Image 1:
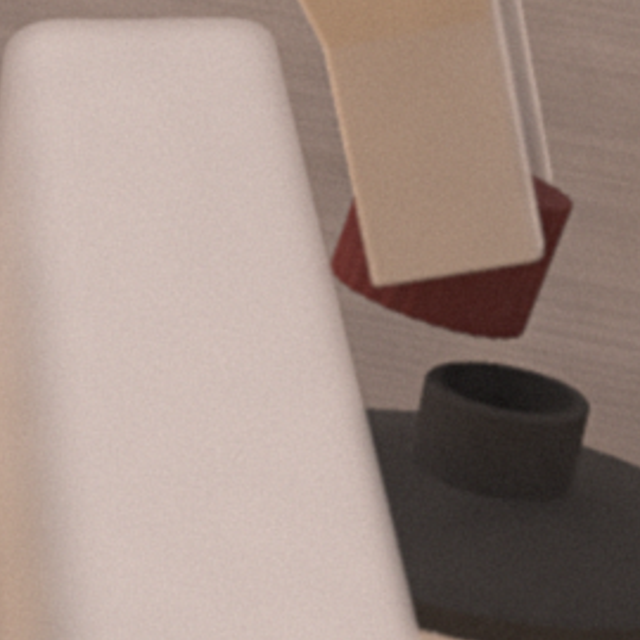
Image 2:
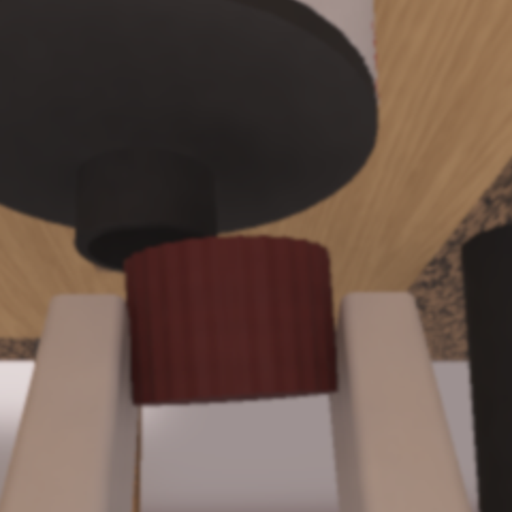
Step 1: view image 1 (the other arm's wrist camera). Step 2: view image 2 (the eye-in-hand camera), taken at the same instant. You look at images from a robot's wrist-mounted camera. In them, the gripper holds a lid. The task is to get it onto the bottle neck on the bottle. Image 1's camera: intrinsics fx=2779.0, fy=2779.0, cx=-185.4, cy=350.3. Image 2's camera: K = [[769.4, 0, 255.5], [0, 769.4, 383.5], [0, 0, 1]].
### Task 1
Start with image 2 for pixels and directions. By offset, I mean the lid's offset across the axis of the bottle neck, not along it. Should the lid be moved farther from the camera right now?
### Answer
Yes
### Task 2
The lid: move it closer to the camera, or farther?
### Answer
Farther
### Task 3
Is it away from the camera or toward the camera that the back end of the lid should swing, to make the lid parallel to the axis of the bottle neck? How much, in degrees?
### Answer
9° toward
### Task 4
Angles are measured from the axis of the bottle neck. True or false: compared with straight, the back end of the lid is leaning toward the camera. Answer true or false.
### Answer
false
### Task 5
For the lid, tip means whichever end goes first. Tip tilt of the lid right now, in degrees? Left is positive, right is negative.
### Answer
+4°
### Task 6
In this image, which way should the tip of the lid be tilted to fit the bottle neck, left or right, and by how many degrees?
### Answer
Right, 4 degrees
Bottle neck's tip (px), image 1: [507, 389]
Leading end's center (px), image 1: [425, 298]
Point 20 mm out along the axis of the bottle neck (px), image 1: [545, 209]
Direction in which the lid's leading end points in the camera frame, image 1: [-0.27, 0.91, 0.32]
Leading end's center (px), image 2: [227, 260]
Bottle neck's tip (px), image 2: [146, 251]
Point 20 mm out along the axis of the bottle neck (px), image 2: [144, 413]
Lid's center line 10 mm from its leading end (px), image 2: [233, 352]
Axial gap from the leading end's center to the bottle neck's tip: 5.1 mm
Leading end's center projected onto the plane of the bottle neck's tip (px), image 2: [226, 216]
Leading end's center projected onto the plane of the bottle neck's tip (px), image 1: [417, 342]
